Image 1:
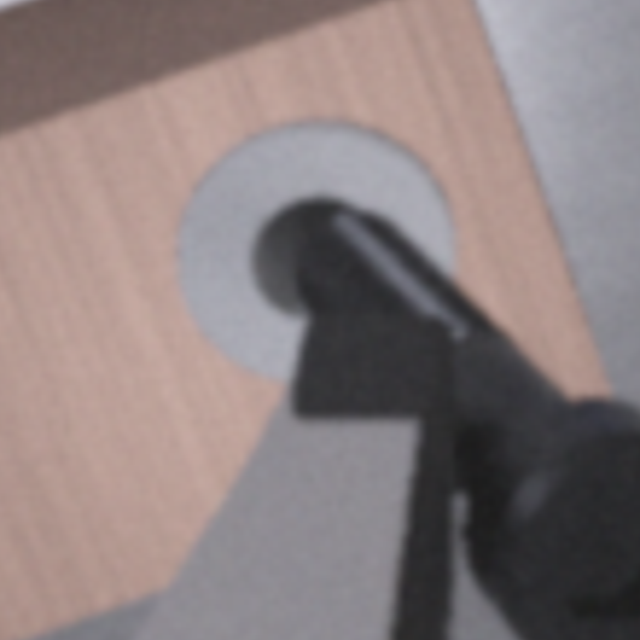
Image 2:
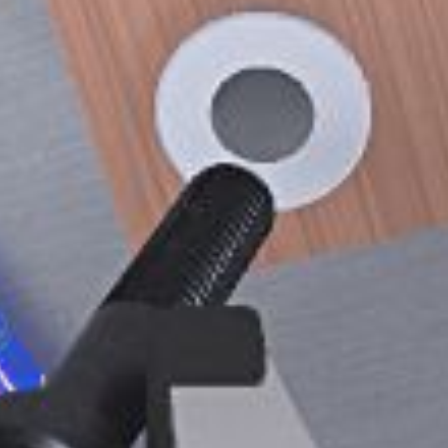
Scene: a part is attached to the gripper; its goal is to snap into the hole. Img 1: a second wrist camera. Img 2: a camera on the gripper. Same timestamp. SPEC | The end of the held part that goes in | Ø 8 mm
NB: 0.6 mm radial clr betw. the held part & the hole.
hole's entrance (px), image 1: (318, 259)
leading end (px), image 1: (351, 267)
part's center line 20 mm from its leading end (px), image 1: (454, 379)
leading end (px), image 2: (232, 203)
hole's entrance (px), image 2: (262, 115)
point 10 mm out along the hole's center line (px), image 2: (255, 162)
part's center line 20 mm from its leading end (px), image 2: (149, 324)
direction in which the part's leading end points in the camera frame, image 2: [0.37, -0.35, 0.86]
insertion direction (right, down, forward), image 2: [0.14, -0.31, 0.94]
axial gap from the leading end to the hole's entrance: 10.3 mm
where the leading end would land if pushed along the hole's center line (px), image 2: (240, 153)
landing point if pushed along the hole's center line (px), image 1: (343, 206)
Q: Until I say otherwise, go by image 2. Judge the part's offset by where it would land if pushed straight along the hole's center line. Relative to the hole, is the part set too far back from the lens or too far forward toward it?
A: Too far back from the lens, 3.8 mm.
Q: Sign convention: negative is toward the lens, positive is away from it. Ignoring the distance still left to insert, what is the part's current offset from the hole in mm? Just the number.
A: 3.8
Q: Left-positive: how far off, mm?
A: 1.4 mm
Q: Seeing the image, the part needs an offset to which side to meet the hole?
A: The right
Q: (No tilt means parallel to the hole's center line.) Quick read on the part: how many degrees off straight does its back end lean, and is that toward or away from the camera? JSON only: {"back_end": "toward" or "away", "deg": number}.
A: {"back_end": "away", "deg": 5.1}
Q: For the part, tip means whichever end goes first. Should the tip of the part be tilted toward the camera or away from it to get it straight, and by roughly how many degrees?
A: Away from the camera, 5.1°
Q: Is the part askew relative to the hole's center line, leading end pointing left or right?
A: right
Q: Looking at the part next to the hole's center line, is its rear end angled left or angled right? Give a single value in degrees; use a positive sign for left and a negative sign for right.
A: 13.3
